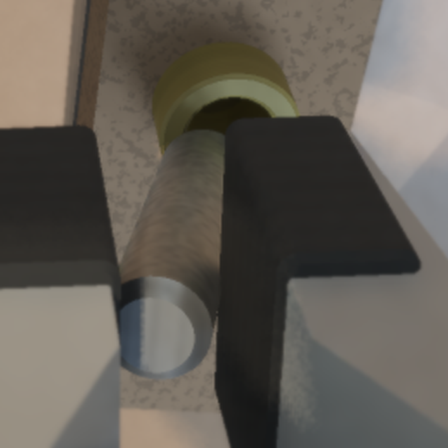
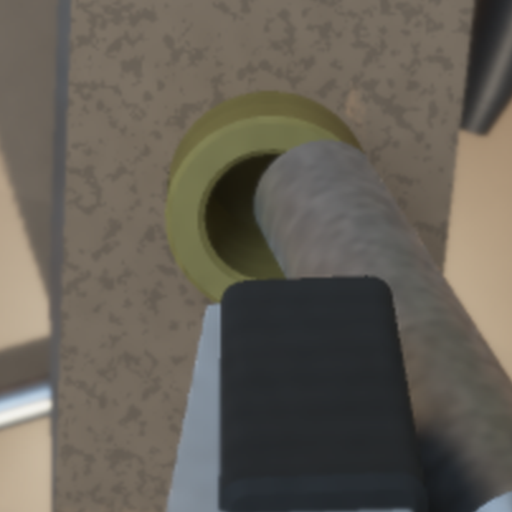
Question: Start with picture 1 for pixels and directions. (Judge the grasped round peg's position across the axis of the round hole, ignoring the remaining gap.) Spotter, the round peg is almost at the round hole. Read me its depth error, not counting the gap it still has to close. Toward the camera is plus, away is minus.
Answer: -2 mm

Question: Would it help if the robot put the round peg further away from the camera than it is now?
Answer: No

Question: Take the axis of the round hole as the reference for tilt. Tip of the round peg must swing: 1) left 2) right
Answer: 1

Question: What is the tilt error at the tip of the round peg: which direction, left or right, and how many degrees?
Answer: Right, 9°

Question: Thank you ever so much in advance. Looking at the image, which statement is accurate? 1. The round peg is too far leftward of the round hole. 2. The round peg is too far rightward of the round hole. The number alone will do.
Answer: 1

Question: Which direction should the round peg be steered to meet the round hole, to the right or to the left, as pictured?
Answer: It should be steered to the right.

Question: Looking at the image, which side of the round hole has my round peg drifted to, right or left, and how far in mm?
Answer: Left, 3 mm

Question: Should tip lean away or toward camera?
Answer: toward
